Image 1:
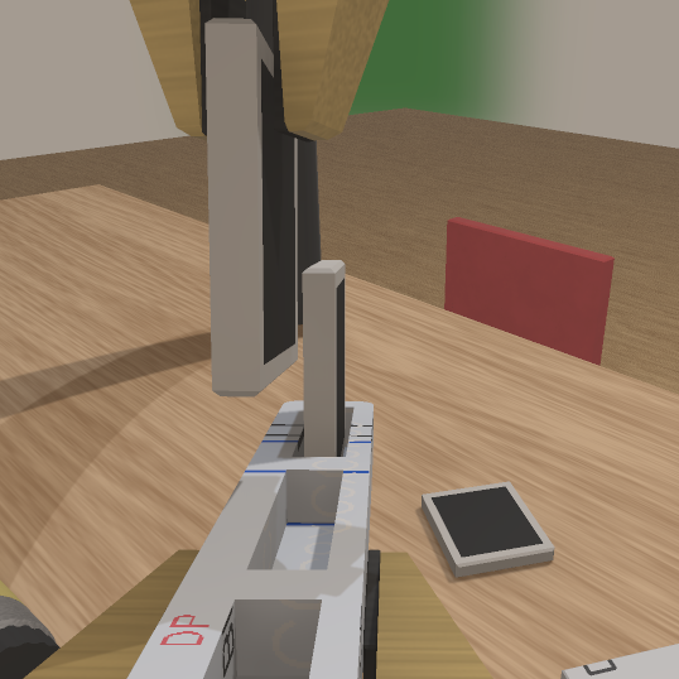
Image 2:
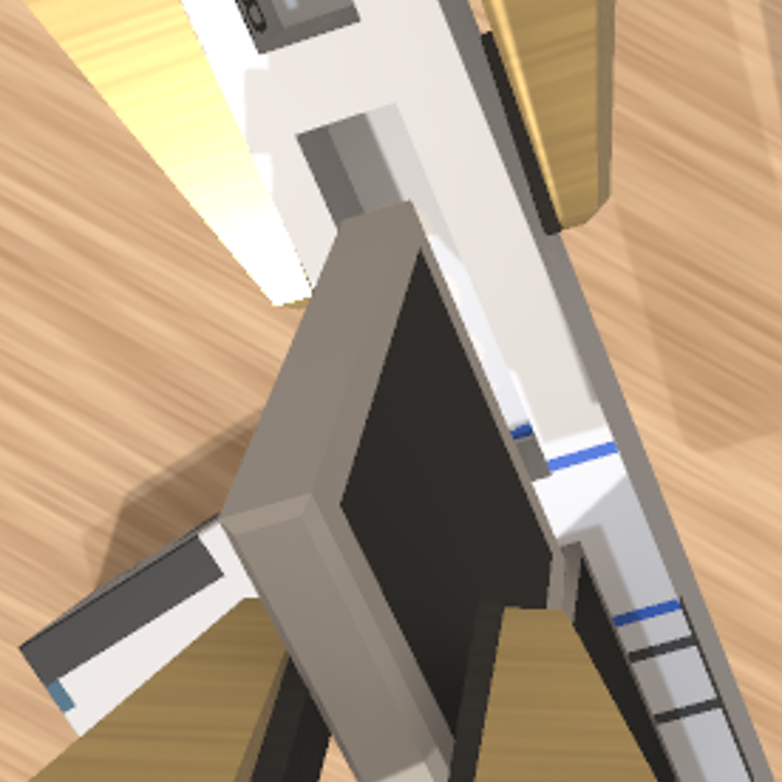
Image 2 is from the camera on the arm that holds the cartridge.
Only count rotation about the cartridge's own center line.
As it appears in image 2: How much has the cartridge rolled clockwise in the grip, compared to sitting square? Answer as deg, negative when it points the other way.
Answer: -21.1
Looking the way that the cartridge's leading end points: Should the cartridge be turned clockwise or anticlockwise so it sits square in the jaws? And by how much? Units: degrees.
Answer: 21.1 degrees clockwise
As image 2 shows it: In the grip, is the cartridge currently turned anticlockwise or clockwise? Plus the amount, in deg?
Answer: 21.1 degrees anticlockwise
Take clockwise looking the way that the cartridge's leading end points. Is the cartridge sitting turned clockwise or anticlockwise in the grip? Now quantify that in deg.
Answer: 21.1 degrees anticlockwise
